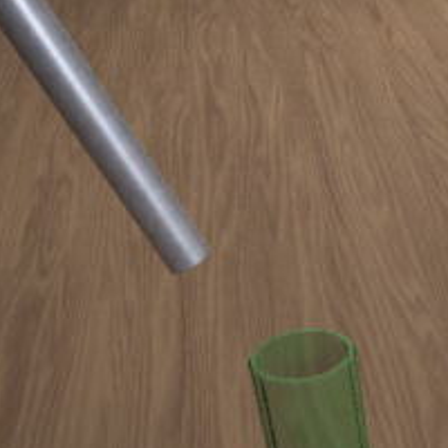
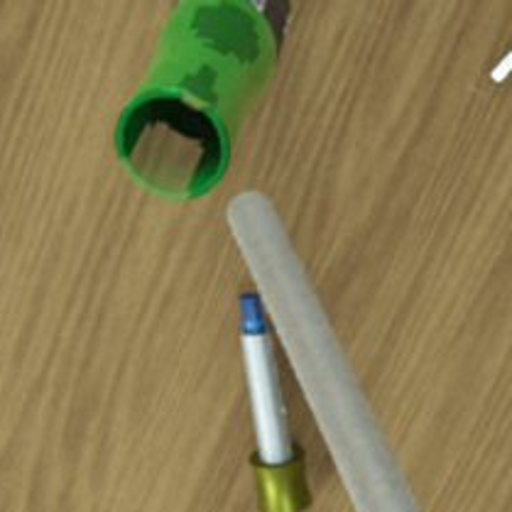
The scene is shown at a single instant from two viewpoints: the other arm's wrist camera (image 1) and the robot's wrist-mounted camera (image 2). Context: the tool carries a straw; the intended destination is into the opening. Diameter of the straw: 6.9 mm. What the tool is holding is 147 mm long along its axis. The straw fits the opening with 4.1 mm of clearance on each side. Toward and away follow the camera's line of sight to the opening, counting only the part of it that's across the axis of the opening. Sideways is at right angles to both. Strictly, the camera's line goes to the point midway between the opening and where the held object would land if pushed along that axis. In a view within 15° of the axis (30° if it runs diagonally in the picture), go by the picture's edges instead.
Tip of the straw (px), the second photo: [250, 212]
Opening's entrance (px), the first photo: [302, 354]
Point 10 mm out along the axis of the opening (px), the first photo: [292, 298]
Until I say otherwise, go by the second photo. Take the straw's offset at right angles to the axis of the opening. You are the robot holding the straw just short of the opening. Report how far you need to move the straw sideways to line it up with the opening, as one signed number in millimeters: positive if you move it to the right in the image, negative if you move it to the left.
-14 mm
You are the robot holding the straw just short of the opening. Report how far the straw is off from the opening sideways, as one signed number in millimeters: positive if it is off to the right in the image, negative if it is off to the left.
+14 mm
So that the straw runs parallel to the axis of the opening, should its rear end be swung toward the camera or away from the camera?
Toward
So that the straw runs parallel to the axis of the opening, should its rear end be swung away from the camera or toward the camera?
Toward
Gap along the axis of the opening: 19 mm
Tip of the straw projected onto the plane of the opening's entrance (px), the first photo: [217, 372]
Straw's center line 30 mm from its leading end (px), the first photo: [60, 69]
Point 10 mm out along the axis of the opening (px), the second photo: [163, 163]
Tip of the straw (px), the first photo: [190, 260]
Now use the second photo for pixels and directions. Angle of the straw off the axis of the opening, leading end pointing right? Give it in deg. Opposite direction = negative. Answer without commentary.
-22
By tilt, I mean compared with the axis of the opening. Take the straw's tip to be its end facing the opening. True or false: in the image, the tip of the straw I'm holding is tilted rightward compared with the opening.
False
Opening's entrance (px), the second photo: [172, 145]
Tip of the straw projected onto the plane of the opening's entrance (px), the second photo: [260, 174]
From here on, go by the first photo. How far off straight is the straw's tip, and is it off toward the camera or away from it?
6°, toward the camera
